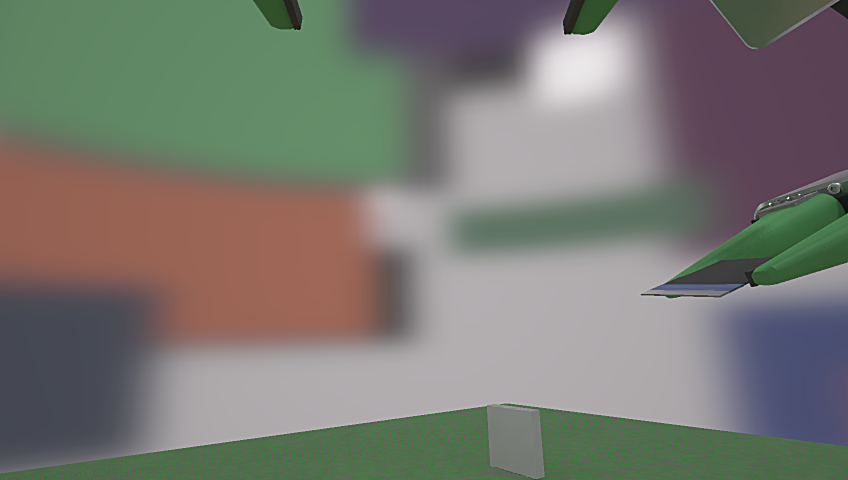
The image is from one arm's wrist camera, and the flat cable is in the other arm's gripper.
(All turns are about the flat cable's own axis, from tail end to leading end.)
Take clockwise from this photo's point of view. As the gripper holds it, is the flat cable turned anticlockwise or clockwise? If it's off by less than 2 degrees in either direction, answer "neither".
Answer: Clockwise
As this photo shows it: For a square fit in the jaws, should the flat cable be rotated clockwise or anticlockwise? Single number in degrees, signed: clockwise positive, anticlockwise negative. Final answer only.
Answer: -8
